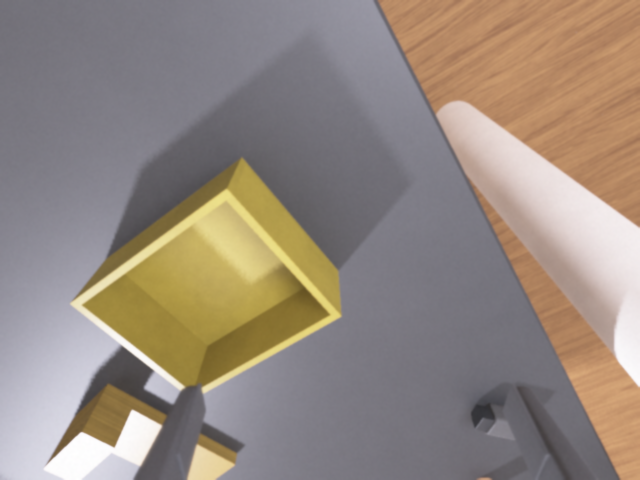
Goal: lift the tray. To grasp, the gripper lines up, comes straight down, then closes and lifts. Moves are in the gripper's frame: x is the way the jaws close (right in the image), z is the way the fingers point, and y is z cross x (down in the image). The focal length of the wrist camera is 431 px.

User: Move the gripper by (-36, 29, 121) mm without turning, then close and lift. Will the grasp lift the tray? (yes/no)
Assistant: yes

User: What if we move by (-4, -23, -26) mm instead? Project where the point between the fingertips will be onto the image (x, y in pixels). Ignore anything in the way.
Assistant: (351, 428)

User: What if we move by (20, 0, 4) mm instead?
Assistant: (426, 384)

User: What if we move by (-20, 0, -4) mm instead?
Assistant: (279, 410)

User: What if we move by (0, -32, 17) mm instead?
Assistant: (356, 259)

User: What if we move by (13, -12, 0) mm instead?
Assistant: (409, 364)

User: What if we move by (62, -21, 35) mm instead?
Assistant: (548, 258)

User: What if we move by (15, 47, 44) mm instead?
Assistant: (377, 387)

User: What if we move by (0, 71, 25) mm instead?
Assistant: (342, 467)
